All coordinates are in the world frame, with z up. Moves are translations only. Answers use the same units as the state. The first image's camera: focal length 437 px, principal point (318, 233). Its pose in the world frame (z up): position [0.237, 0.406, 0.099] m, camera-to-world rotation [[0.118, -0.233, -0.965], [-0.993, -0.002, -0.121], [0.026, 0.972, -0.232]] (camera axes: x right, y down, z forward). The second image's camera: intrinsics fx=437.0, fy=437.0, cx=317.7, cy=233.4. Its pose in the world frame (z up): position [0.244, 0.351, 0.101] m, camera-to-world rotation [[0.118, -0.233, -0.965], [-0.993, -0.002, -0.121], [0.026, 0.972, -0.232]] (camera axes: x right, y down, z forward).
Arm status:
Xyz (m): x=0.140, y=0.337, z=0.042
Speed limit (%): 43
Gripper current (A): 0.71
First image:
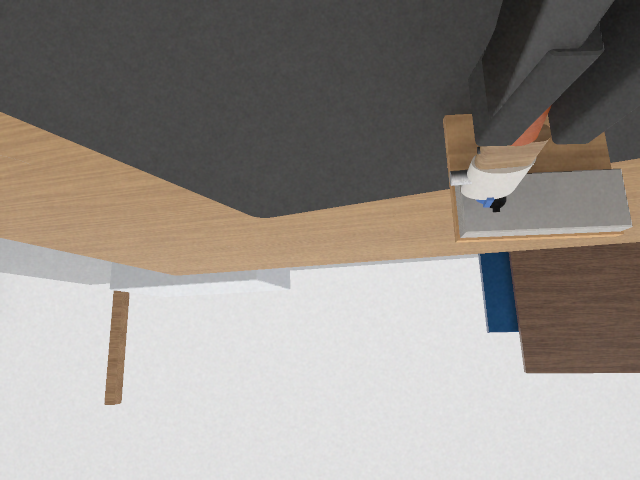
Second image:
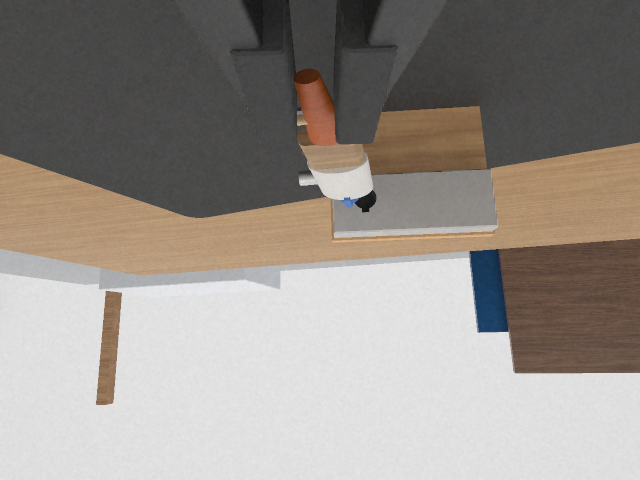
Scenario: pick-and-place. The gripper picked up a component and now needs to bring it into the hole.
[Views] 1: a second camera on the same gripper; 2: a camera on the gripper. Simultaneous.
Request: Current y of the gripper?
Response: 0.337 m
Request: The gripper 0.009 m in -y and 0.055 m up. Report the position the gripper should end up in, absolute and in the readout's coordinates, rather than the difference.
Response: x=0.140, y=0.328, z=0.097
